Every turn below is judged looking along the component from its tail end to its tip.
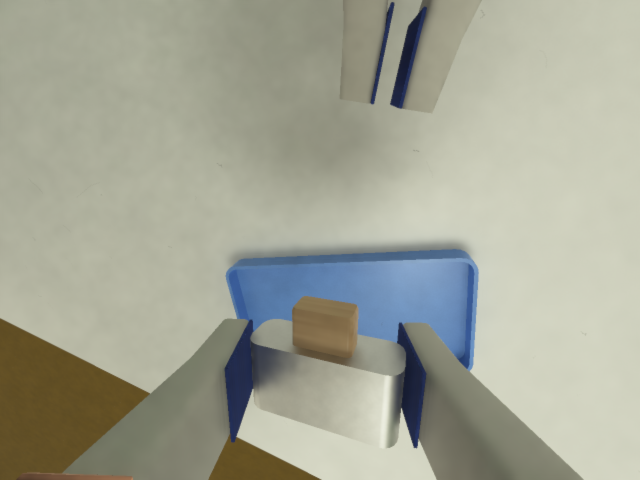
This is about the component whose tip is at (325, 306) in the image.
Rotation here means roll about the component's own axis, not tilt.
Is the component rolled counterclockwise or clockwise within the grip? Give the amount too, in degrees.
18° counterclockwise

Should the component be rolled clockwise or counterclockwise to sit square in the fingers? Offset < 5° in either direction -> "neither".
clockwise

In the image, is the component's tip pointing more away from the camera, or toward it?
toward
